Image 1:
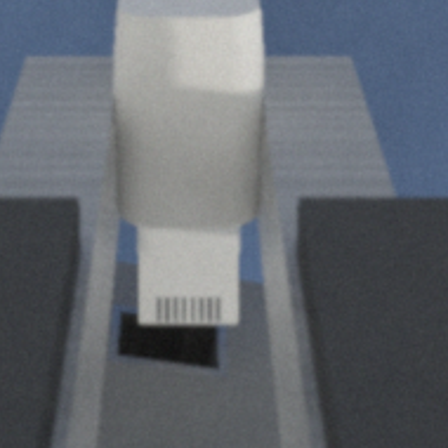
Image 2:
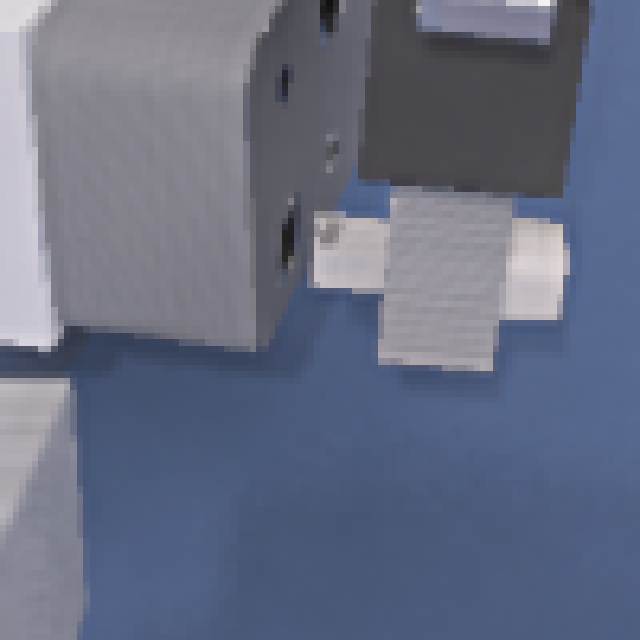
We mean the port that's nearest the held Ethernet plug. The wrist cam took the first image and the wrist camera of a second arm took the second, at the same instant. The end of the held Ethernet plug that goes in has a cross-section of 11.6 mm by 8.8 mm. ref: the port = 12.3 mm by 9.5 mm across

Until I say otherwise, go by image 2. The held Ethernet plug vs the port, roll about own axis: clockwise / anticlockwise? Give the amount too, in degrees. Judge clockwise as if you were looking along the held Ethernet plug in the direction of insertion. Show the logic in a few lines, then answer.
Across its tip, its midline runs from [312, 271] to [316, 226]
Matched to the port, that would run from [312, 271] to [316, 226]
So it's rolled about 0°
=> 0°

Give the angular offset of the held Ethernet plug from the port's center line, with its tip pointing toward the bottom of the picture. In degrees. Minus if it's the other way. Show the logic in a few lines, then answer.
Tip at [314, 249]
30 mm back along its center line: [495, 266]
If it were straight, that would be at [493, 271]
The difference has a component of 5.5 px toward the top of the picture
At about 6.13 px/mm, that's 5.5 / 6.13 = 0.9 mm
Its back end leans asin(0.9 / 30) = 2° that way, so its tip points toward the bottom of the picture
=> 2

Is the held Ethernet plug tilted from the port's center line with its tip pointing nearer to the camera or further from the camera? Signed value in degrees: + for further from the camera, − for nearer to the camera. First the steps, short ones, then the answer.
If it were straight, the held Ethernet plug would be seen about 77° from end-on
It's seen about 88° from end-on
Its back end leans 88 - 77 = 11° further from the camera, so its tip points nearer to the camera
=> -11

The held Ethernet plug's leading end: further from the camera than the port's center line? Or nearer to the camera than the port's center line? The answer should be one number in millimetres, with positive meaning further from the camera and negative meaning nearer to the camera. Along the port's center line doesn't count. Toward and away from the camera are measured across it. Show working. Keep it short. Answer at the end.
Image 2: tip at [314, 249], port at [287, 237]
Image 1: tip at [188, 307], port at [168, 340]
Let g be the gap along the axis, d the offset away from image 2's camera, and s the offset downward in image 2
s ≈ 1.3 mm
In image 2 it looks 4.6 mm out along the axis: 0.97 g + 0.24 d = 4.6
In image 1 it looks 1.5 mm across the axis (right is positive): -0.9 d + 0.43 s = 1.5
Solving: g = 5.0 mm, d = -1.0 mm
=> -1.0
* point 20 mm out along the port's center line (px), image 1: [198, 207]
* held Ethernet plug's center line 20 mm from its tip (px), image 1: [188, 161]
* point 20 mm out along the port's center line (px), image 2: [405, 252]
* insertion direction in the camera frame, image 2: [-0.98, -0.11, 0.16]
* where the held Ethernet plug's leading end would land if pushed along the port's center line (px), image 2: [285, 245]
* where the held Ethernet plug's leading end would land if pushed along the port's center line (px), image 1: [181, 338]

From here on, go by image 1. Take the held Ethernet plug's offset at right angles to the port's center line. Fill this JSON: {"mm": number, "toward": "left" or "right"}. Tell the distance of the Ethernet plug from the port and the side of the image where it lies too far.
{"mm": 1.5, "toward": "right"}

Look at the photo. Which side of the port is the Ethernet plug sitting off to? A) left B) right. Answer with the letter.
B
